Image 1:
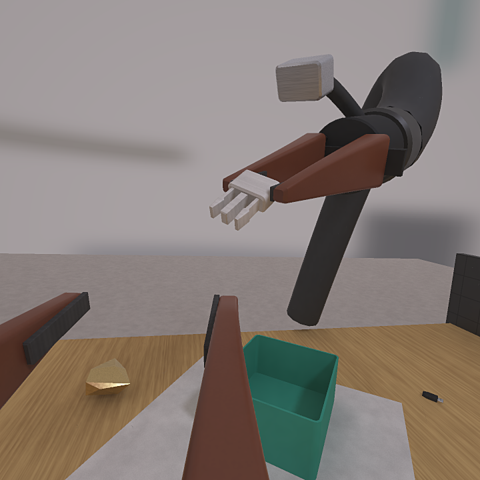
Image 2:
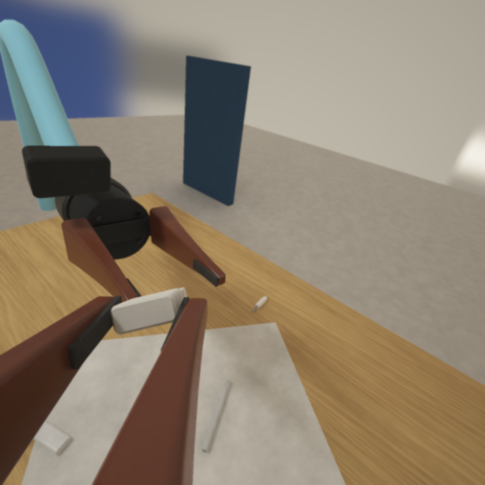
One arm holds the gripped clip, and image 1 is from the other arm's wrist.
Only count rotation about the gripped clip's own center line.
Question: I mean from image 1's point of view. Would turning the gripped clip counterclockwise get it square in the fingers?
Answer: Yes
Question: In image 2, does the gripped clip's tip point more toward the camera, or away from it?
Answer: Away
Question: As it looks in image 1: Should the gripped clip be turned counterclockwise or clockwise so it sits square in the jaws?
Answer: Counterclockwise
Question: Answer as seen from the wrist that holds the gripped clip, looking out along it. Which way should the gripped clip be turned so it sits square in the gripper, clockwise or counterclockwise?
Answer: Clockwise
